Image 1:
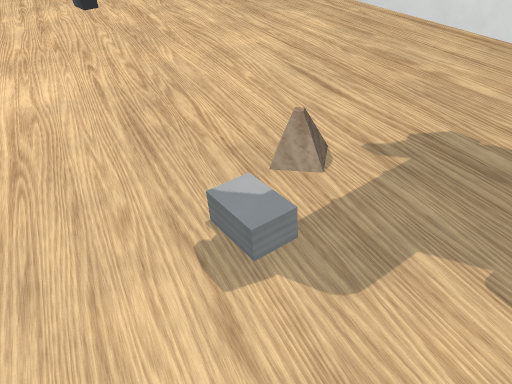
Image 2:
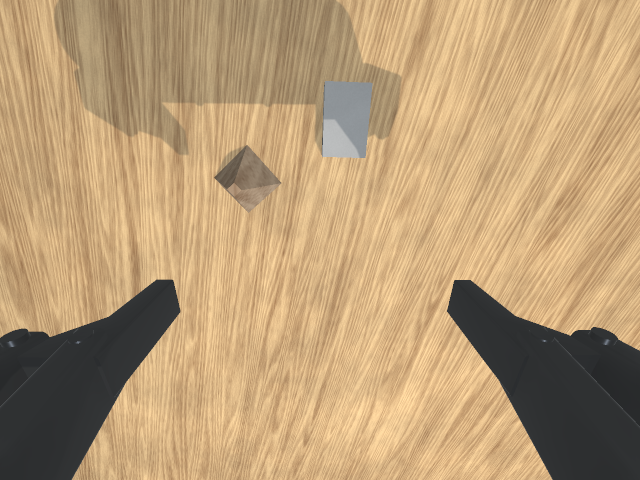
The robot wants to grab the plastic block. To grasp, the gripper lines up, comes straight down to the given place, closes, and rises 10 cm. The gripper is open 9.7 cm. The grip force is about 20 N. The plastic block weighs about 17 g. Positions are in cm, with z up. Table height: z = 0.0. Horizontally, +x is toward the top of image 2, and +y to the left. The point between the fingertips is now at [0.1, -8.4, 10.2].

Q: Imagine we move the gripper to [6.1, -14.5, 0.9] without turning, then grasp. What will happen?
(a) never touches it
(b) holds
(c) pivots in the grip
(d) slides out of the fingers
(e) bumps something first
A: e

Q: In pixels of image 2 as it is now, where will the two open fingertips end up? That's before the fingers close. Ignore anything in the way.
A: [336, 120] and [495, 122]
